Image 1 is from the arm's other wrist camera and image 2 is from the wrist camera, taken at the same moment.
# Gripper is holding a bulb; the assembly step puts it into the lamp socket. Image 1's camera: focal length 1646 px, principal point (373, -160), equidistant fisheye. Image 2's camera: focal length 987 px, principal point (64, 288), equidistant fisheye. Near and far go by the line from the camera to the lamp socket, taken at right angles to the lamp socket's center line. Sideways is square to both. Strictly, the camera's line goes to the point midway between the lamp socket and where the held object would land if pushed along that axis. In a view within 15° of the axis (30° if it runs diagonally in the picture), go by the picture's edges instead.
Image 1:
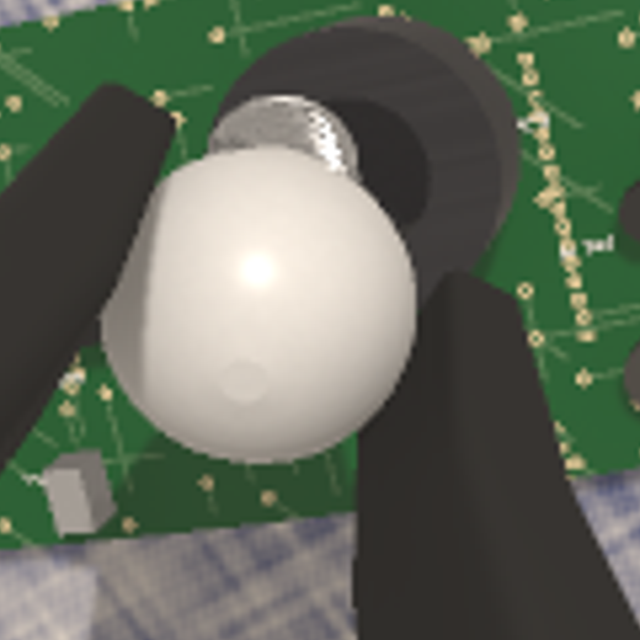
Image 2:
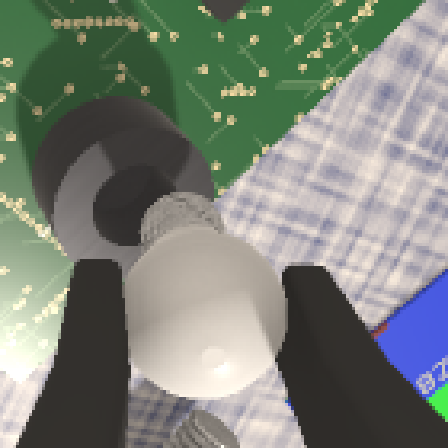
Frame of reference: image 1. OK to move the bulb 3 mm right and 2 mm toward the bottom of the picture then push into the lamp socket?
Not yet. Swing the bulb's tail end 11° left and 12° toward the top of the picture, pivoting on its leading end. Then make that move, and push it straight in.
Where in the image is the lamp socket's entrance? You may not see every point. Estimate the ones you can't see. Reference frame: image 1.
(350, 177)
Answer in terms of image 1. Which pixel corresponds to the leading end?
(283, 164)
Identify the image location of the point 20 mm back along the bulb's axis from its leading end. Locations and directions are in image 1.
(263, 274)
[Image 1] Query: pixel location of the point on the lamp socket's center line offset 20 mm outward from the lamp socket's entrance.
(286, 226)
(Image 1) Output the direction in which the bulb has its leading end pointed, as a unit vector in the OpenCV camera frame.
[0.01, -0.17, 0.99]
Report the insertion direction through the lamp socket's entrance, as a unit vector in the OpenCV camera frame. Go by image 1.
[0.21, 0.03, 0.98]
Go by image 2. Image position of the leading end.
(181, 229)
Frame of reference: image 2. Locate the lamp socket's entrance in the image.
(135, 206)
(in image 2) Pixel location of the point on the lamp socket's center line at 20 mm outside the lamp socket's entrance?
(185, 275)
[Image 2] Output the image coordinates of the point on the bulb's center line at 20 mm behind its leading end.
(198, 295)
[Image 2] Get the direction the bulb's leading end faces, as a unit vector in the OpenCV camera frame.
[0.01, -0.46, 0.89]
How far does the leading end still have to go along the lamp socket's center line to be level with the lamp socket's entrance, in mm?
8 mm
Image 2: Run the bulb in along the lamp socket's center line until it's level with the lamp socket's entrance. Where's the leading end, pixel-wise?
(162, 204)
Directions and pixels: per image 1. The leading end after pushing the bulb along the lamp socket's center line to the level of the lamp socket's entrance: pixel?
(308, 149)
